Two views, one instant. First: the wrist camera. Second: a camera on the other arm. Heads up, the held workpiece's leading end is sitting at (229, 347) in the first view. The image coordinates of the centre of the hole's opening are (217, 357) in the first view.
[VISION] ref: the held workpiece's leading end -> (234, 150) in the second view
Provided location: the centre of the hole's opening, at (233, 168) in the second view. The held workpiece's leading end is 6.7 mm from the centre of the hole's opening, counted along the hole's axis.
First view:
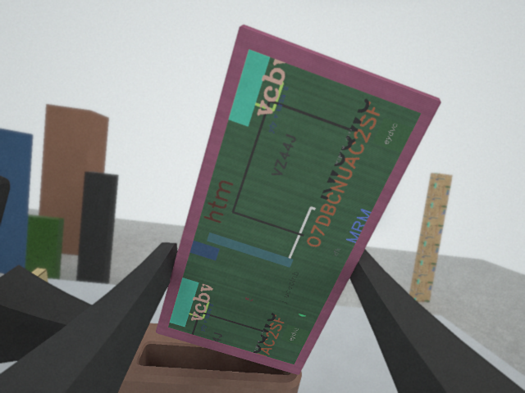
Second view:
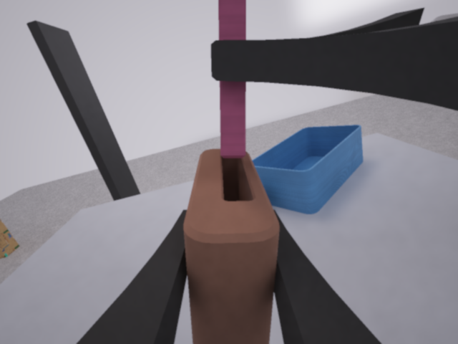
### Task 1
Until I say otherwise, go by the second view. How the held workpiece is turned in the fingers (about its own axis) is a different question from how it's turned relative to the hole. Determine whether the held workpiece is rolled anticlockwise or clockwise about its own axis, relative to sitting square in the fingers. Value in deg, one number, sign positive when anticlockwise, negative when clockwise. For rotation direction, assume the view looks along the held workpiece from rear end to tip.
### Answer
-2

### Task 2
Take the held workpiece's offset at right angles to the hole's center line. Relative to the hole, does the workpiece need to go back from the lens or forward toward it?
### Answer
Forward toward the lens, 4 mm.

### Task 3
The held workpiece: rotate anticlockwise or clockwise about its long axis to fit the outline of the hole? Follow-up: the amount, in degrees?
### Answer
5° anticlockwise

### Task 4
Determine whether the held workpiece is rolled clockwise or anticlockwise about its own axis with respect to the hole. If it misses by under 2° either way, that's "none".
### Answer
Clockwise

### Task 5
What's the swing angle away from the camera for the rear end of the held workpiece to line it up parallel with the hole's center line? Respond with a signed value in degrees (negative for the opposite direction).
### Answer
-11

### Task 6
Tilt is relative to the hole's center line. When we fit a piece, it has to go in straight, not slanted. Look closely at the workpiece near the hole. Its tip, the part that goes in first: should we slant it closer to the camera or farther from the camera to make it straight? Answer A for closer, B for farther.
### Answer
B
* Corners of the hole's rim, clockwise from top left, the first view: (146, 342), (287, 352), (290, 373), (136, 363)
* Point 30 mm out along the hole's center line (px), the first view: (224, 294)
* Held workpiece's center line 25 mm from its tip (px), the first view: (250, 295)
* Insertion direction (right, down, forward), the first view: [-0.14, 0.93, 0.33]
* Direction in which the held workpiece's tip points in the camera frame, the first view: [-0.32, 0.90, 0.30]
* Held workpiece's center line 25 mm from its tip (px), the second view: (234, 89)
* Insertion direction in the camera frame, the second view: [0.00, 0.93, 0.36]
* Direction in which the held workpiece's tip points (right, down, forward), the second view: [0.01, 0.98, 0.18]
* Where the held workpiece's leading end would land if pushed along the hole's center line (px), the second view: (234, 165)
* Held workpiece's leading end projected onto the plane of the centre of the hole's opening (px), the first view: (227, 360)
